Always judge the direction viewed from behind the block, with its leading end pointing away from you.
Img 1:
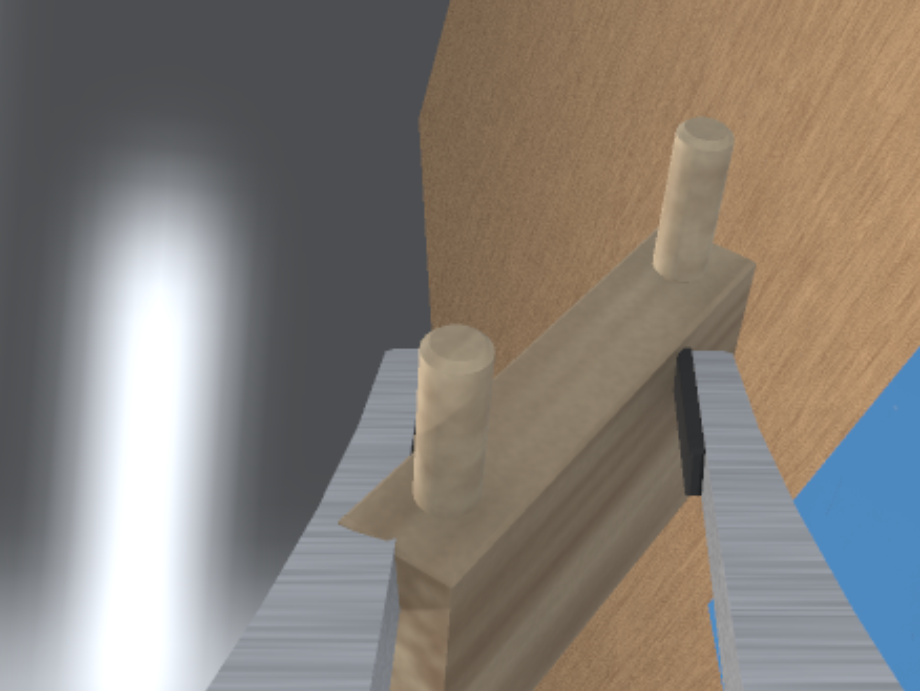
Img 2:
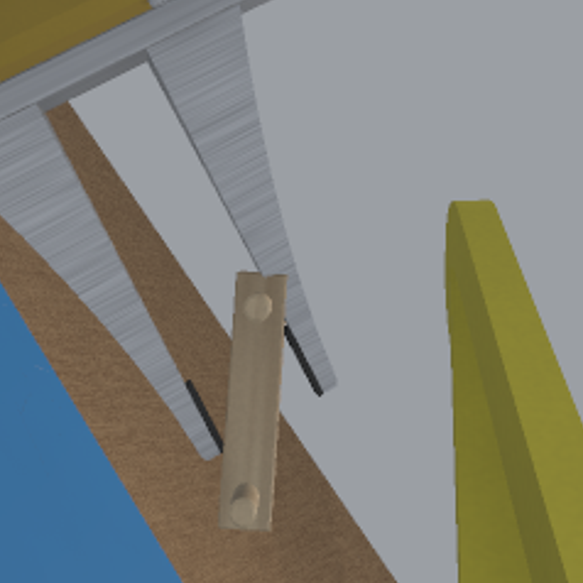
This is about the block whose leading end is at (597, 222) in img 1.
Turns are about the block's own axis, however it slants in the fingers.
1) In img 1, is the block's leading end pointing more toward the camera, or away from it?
Toward
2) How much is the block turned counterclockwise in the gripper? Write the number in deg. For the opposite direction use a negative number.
+32
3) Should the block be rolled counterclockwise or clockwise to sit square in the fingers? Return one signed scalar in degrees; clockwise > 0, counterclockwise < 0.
+32
